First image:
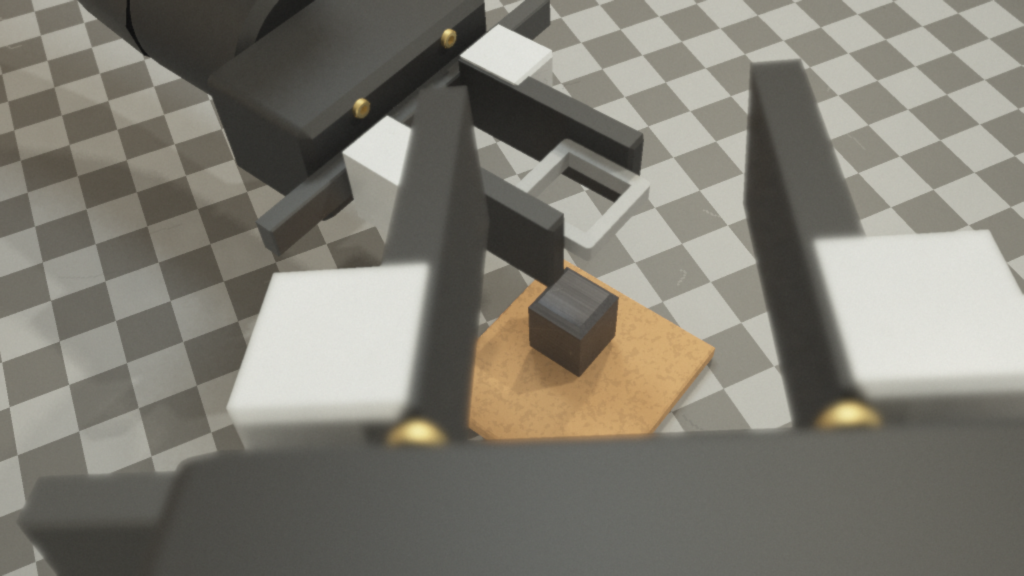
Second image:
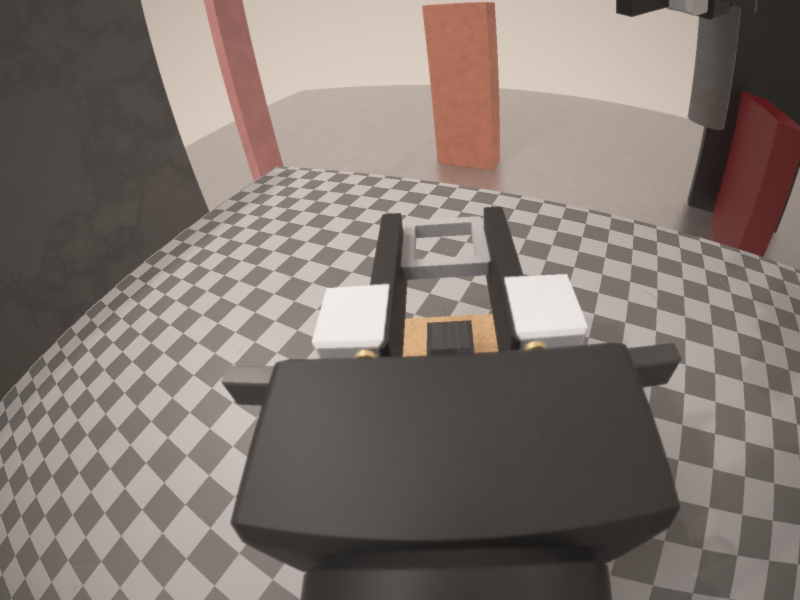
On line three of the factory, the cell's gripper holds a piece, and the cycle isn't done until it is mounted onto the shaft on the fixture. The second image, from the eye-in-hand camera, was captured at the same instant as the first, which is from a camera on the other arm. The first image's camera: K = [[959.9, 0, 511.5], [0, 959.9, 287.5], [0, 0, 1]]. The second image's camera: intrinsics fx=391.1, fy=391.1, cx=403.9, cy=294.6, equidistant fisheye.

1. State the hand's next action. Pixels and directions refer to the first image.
It's lined up and straight, so push it straight on.
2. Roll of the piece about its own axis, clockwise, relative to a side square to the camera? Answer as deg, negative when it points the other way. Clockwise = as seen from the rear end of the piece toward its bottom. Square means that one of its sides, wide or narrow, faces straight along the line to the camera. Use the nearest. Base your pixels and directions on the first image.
35
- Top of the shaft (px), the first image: (573, 298)
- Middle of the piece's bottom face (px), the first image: (576, 205)
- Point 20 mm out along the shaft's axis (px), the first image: (574, 254)
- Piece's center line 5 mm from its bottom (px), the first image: (577, 191)
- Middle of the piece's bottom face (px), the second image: (445, 252)
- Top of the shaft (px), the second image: (449, 334)
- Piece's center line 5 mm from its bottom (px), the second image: (444, 240)
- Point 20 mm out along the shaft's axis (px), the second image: (447, 297)
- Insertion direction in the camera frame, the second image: [0.12, 0.74, 0.66]
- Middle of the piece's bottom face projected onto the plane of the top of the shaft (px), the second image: (449, 334)
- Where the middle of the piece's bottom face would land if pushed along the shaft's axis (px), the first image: (574, 298)
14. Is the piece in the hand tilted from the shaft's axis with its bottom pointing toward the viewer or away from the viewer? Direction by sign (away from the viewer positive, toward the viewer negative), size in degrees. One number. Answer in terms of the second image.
0
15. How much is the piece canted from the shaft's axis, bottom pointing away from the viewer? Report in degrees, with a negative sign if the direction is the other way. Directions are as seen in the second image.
0
